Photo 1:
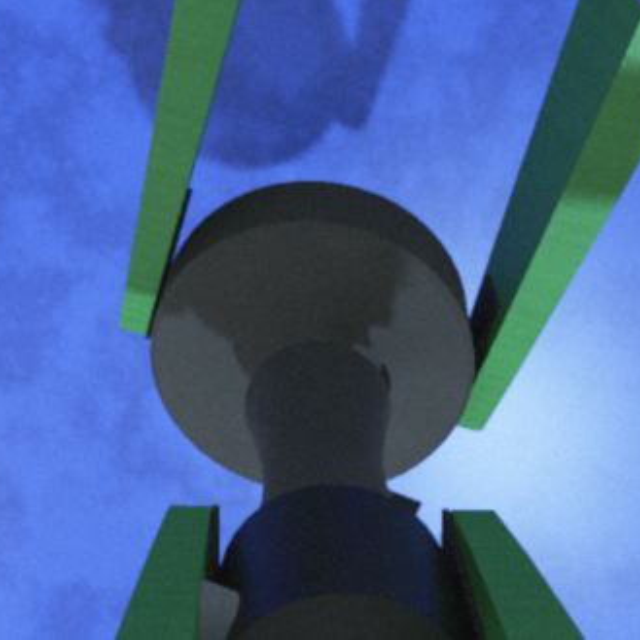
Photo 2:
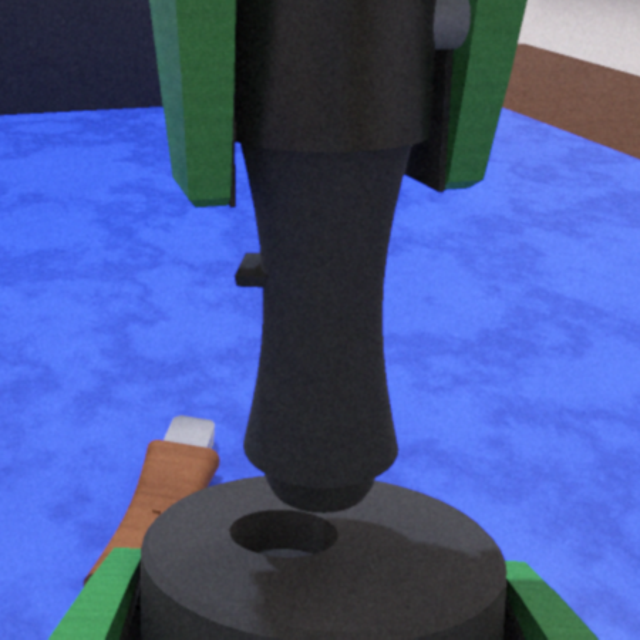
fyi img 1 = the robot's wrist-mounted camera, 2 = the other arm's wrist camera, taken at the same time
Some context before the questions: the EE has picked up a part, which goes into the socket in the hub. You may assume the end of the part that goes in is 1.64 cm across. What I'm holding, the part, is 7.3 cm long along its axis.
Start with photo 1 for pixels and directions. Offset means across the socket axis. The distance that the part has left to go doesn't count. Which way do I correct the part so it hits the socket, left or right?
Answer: right
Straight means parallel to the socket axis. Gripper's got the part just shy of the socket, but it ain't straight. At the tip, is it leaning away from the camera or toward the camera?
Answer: Away
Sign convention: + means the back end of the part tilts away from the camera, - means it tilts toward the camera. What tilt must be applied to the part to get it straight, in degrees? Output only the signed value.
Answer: +11
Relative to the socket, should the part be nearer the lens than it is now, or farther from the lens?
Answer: Farther
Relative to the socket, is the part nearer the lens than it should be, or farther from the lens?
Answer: Nearer
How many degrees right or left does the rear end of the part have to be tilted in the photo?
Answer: 4° left.
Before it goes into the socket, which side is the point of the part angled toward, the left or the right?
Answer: It's angled toward the left.
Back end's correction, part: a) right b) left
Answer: b
